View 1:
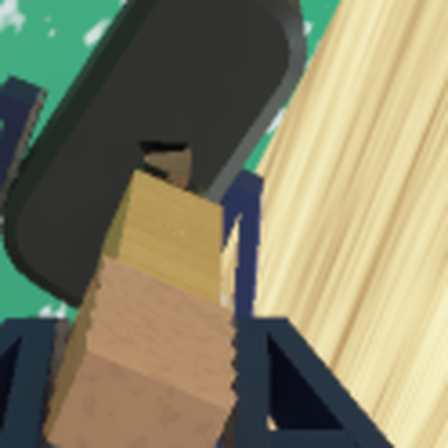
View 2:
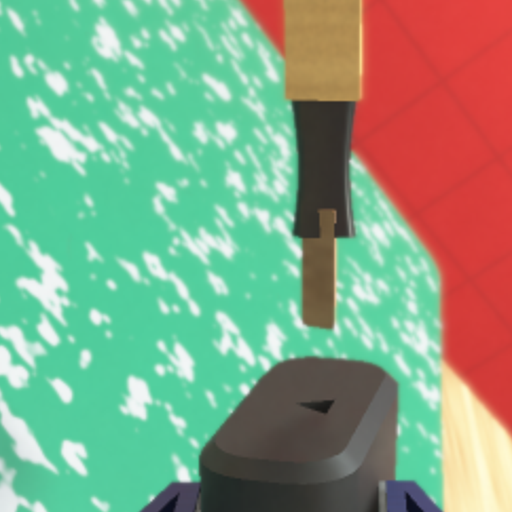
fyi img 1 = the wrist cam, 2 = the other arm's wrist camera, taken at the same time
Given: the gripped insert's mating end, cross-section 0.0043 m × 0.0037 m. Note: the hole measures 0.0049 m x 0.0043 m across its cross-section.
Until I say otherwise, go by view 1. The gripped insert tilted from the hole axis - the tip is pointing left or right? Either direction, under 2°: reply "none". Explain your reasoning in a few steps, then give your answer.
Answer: Tip at x=170, y=165
50 mm back along its center line: x=153, y=302
If it were straight, that would be at x=149, y=337
The difference has a component of 4.0 px right
At about 14.13 px/mm, that's 4.0 / 14.13 = 0.3 mm
Its tail end leans asin(0.3 / 50) = 0° that way
Final answer: none

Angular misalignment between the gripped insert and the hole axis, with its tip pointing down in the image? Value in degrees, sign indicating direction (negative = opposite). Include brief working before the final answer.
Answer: Tip at x=170, y=165
50 mm back along its center line: x=153, y=302
If it were straight, that would be at x=149, y=337
The difference has a component of 34.1 px up in the image
At about 13.45 px/mm, that's 34.1 / 13.45 = 2.5 mm
Its tail end leans asin(2.5 / 50) = 3° that way, so its tip points down in the image
Final answer: 3

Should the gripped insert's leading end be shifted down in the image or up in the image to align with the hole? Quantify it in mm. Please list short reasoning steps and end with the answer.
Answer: Tip at x=170, y=165, hole at x=162, y=156
Gap along the axis ≈ 9.0 mm
Pushed straight in, it lands at x=172, y=142
Its miss has a component of 13.8 px up in the image
Scale that way ≈ 10.15 px/mm
Offset = 13.8 / 10.15 = 1.4 mm
Final answer: Down, 1.4 mm

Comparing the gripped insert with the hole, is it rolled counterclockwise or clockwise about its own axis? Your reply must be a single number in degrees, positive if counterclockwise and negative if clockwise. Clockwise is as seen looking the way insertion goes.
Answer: 10
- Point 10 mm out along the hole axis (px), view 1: x=158, y=182
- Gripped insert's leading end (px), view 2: x=323, y=325
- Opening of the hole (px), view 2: x=318, y=405
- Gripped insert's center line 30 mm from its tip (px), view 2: x=323, y=42
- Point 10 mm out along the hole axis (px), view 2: x=319, y=321
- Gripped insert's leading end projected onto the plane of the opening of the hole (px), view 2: x=322, y=400
